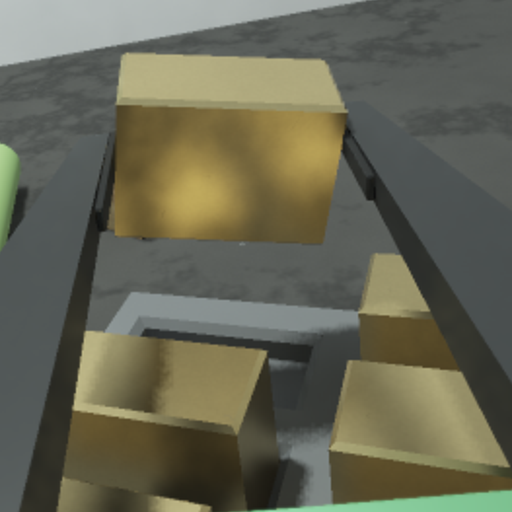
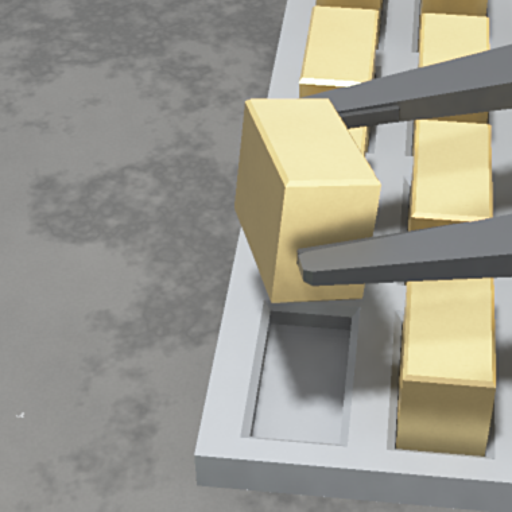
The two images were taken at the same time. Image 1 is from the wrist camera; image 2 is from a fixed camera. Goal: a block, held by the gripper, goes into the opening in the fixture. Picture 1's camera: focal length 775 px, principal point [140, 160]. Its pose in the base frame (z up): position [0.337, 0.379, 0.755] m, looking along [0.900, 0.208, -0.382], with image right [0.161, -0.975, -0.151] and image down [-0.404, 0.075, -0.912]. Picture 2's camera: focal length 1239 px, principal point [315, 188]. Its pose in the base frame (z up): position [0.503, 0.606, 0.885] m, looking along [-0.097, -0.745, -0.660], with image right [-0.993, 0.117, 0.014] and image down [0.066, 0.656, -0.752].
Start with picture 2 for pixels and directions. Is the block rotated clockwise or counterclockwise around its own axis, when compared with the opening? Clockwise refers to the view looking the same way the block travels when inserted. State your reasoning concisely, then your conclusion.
Across its leading end, its midline runs from [255, 255] to [333, 252]
Matched to the opening, that would run from [254, 248] to [334, 260]
So it's rolled about 19° counterclockwise
Answer: counterclockwise
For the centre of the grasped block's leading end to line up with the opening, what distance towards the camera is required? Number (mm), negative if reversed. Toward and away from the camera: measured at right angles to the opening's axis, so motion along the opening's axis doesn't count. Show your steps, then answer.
Picture 2: leading end at [294, 254], opening at [303, 368]
Picture 1: leading end at [215, 212], opening at [211, 358]
Let g be the gap along the axis, d the offset away from picture 2's camera, and s the offset to the right in picture 2
s ≈ -2.3 mm
In picture 2 it looks 26.7 mm out along the axis: 0.65 g + 0.76 d = 26.7
In picture 1 it looks 29.0 mm out along the axis: 0.79 g - 0.17 d - 0.58 s = 29.0
Solving: g = 36.0 mm, d = 4.4 mm
Answer: 4.4
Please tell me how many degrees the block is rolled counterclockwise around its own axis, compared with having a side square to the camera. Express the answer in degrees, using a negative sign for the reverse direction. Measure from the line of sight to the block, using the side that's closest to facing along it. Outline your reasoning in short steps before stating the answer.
Across its leading end, its midline runs from [255, 255] to [333, 252]
Square to the camera, that would run from [254, 248] to [335, 259]
So it's rolled about 18° counterclockwise
Answer: 18
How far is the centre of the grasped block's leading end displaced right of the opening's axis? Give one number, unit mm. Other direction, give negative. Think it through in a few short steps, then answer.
Leading end at [294, 254], opening at [303, 368]
Gap along the axis ≈ 35.8 mm
Pushed straight in, it lands at [294, 354]
Its miss has a component of 9.2 px left
Scale that way ≈ 3.95 px/mm
Offset = 9.2 / 3.95 = 2.3 mm
Answer: -2.3
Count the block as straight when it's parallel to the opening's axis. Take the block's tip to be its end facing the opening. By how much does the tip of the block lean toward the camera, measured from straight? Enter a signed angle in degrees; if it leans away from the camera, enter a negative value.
12°
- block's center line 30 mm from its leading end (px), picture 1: [227, 82]
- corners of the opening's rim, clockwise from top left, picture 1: [143, 321], [313, 338], [294, 402], [109, 377]
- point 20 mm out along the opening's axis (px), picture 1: [200, 282]
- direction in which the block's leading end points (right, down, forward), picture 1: [-0.03, 0.85, 0.53]
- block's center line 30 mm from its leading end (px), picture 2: [309, 141]
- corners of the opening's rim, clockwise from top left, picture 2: [270, 305], [352, 312], [339, 439], [249, 431]
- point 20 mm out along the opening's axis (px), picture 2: [304, 314]
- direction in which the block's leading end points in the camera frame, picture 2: [-0.12, 0.87, 0.48]
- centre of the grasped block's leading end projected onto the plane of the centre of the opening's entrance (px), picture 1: [233, 352]
